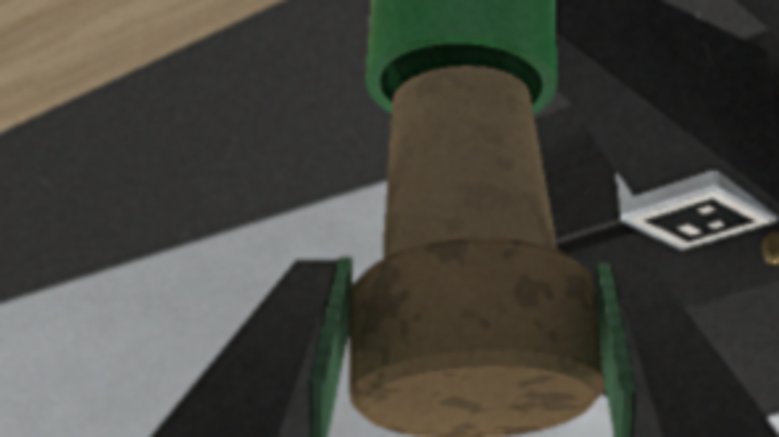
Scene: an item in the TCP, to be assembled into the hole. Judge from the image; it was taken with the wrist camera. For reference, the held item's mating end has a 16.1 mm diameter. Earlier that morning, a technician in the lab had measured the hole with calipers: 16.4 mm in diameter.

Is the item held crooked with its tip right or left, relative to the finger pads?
Left
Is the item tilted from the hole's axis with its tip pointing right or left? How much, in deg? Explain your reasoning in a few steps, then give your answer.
Tip at (461, 100)
30 mm back along its center line: (477, 403)
If it were straight, that would be at (453, 403)
The difference has a component of 24.1 px right
At about 11.42 px/mm, that's 24.1 / 11.42 = 2.1 mm
Its tail end leans asin(2.1 / 30) = 4° that way, so its tip points left
Final answer: Left, 4 degrees
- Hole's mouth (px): (461, 85)
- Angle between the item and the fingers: 44 degrees
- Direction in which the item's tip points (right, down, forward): [-0.04, -0.81, 0.58]
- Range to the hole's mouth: 14.9 cm
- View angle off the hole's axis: 61 degrees
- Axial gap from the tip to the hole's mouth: 1.7 mm
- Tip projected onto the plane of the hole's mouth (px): (461, 85)
